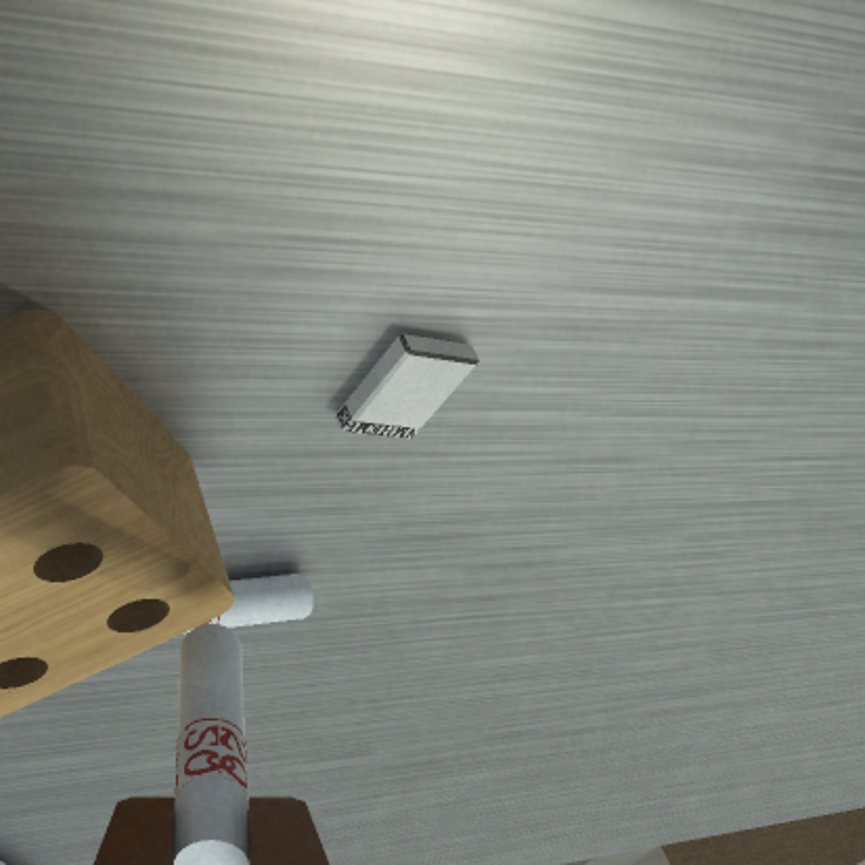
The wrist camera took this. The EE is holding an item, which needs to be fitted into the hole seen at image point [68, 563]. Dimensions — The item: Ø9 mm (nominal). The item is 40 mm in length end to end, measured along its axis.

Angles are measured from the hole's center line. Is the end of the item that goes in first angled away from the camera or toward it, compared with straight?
away

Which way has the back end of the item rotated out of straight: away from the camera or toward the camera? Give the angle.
Toward the camera, 26°

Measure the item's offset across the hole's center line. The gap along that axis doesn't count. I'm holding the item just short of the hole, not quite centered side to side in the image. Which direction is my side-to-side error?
Rightward.

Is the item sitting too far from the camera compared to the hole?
Yes

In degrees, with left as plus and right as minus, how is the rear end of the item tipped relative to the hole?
+12°
